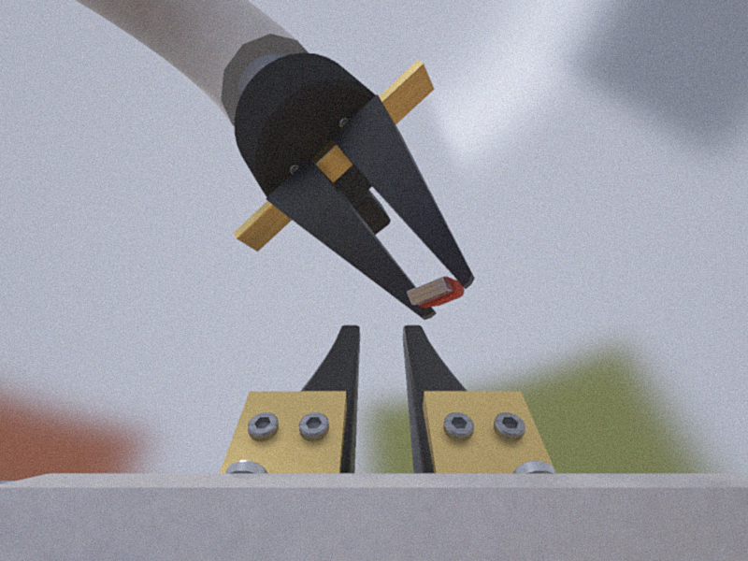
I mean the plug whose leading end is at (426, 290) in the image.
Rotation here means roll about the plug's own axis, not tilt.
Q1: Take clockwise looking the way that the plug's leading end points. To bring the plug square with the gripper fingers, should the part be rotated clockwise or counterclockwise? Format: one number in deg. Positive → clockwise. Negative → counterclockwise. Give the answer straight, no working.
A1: 18

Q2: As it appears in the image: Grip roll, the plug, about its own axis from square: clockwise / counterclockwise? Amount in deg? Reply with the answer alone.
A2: 18° clockwise

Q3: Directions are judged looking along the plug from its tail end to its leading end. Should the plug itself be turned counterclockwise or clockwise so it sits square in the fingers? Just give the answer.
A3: clockwise
